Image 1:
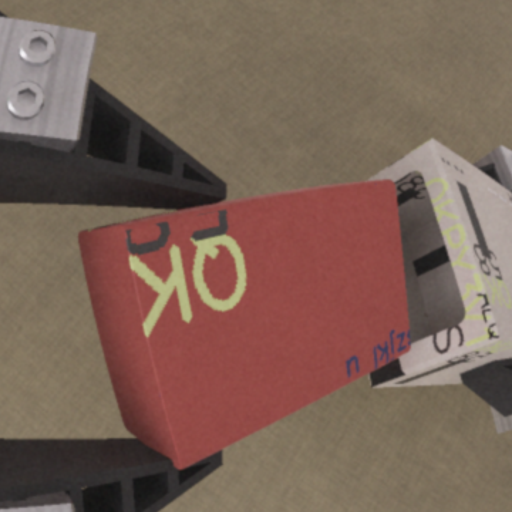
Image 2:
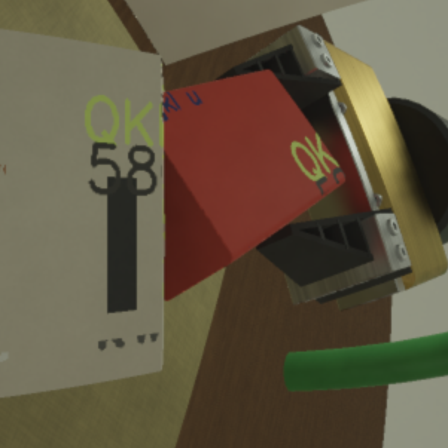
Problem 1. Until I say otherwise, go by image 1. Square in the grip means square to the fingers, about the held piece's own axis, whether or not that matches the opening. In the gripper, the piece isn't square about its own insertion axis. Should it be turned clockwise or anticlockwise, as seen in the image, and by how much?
anticlockwise, 7°
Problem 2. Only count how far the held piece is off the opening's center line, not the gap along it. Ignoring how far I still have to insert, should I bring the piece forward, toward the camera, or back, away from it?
I should bring it forward.
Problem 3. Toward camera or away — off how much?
1.8 mm away from the camera.
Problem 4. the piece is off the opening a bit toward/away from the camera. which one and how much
away, 1.8 mm
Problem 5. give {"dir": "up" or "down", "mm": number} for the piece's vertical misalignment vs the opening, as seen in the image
{"dir": "down", "mm": 3.5}
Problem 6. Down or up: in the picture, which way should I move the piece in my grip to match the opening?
up
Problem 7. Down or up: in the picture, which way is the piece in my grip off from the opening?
down
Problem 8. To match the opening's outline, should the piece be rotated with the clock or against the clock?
against
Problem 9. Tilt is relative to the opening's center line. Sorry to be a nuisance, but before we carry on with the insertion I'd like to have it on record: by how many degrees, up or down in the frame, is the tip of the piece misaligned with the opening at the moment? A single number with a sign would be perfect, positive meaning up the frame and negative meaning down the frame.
+21°
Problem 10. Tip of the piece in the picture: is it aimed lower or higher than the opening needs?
higher
